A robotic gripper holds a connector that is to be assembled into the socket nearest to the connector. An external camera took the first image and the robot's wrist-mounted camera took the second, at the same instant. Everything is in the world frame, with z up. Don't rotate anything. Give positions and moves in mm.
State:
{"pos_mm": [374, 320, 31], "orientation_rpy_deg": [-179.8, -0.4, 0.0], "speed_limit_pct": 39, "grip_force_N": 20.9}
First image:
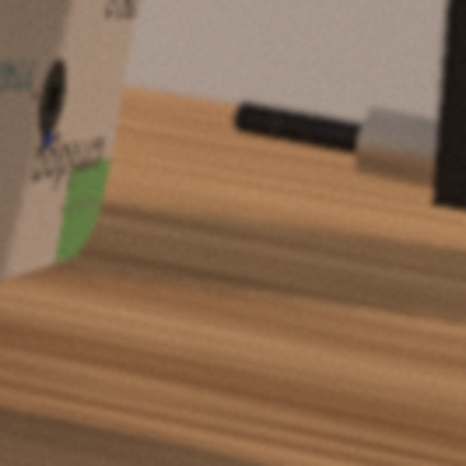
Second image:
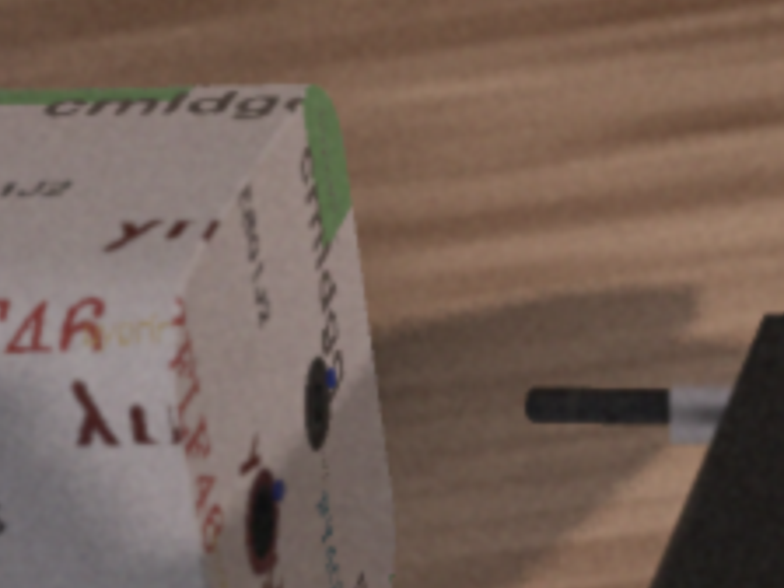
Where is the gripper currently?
[374, 320, 31]

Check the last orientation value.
[-179.8, -0.4, 0.0]
